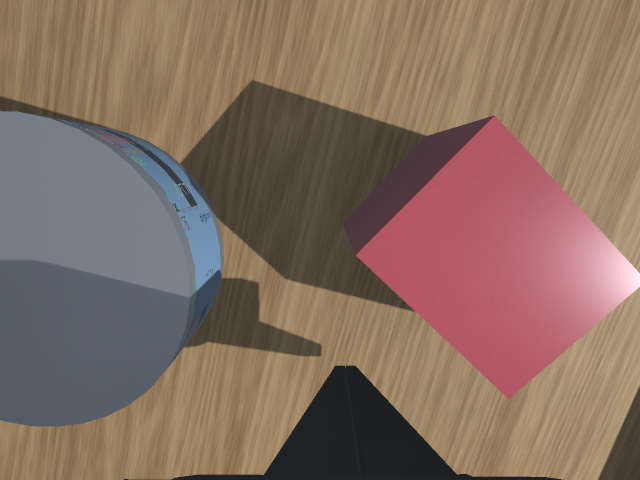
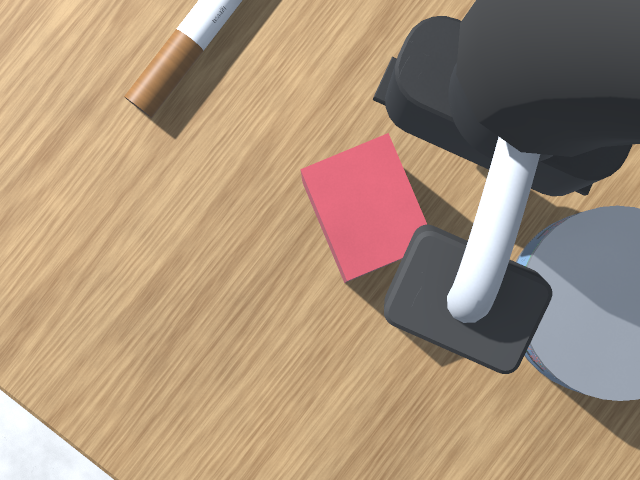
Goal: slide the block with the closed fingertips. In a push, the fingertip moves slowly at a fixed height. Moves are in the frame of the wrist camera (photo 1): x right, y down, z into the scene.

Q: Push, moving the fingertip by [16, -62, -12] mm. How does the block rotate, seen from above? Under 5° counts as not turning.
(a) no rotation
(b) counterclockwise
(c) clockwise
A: c
